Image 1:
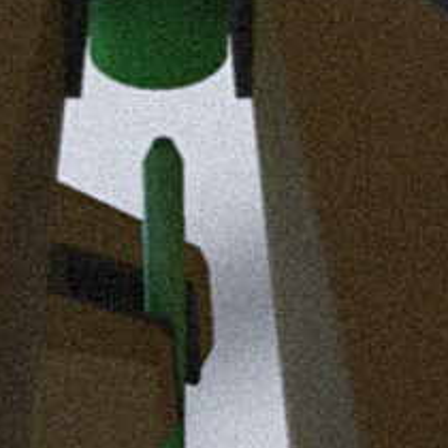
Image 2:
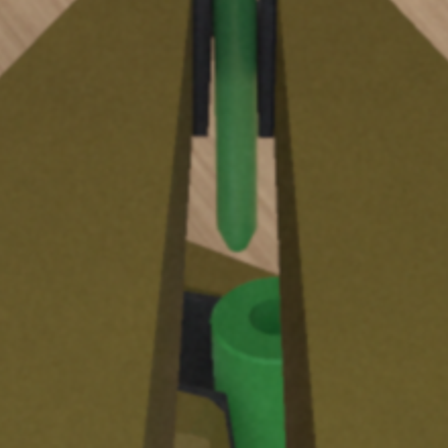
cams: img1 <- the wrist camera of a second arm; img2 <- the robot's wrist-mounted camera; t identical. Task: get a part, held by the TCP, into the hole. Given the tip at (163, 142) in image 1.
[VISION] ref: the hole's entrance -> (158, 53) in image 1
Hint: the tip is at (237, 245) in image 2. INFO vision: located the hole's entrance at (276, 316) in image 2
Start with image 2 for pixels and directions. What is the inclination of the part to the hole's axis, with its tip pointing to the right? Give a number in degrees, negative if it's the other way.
-2

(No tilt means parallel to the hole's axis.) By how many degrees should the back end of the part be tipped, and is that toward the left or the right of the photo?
2°, toward the left.

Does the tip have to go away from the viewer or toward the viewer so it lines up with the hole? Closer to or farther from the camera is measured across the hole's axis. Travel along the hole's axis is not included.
toward

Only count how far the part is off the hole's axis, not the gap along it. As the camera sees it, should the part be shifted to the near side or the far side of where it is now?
the near side

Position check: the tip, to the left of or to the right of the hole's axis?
left

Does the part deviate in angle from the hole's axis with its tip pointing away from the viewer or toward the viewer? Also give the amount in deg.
0 degrees
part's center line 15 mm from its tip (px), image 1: (164, 243)
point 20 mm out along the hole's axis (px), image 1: (158, 193)
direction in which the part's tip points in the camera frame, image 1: [-0.02, -0.88, -0.48]
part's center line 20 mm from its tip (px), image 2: (235, 102)
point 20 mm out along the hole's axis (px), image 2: (271, 177)
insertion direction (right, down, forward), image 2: [0.04, 0.91, 0.41]
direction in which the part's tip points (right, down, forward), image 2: [0.01, 0.91, 0.41]
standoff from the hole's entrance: 8.8 mm
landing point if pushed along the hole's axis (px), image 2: (240, 304)
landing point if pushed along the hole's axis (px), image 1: (163, 77)
